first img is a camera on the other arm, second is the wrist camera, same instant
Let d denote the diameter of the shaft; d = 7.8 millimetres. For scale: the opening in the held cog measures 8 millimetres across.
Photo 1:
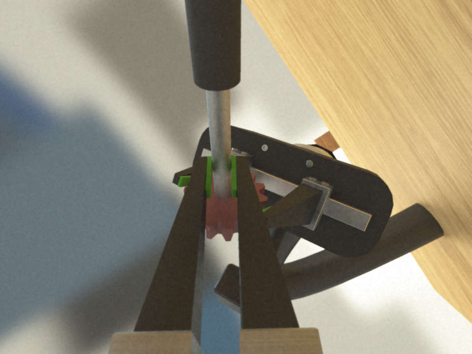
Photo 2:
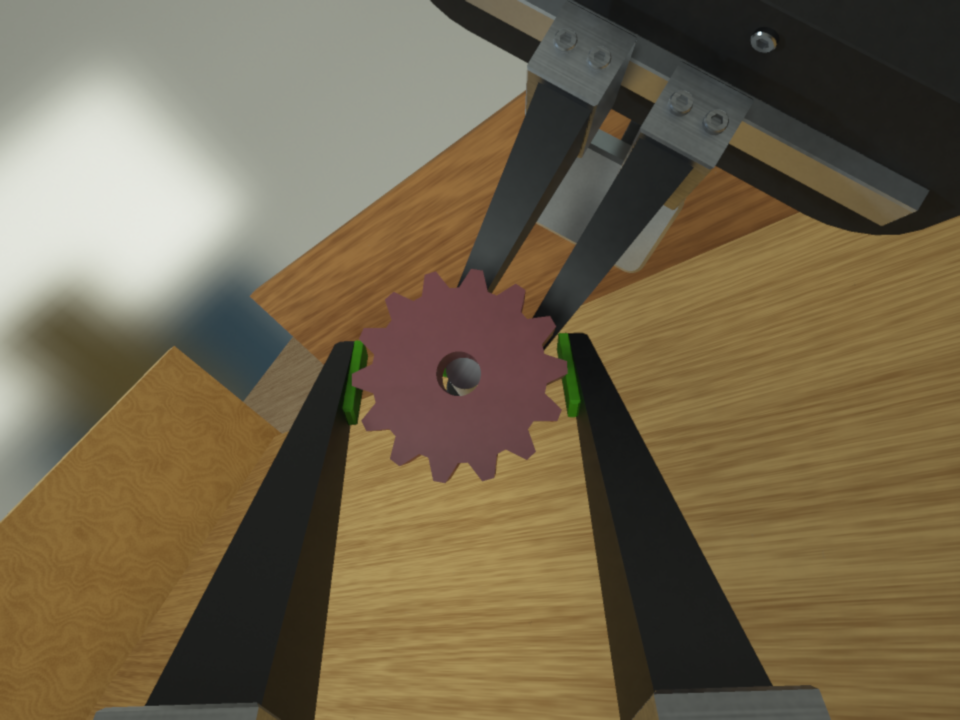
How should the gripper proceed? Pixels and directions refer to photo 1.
Tilt the held cog's tail end 2 degrees right, pivoting on its leading end. Shift the held cog 0.9 mm left and 1.8 mm toward the camera. Then guide it straight on.
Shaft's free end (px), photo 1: (223, 191)
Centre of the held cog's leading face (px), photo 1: (225, 193)
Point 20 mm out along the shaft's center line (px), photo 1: (224, 219)
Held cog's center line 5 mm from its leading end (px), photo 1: (225, 200)
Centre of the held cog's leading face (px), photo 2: (463, 378)
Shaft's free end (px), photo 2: (465, 369)
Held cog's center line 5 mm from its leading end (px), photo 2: (460, 375)
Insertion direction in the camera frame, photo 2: [0.01, 0.13, 0.99]
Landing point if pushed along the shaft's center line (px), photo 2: (463, 379)
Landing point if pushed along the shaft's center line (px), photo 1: (225, 188)
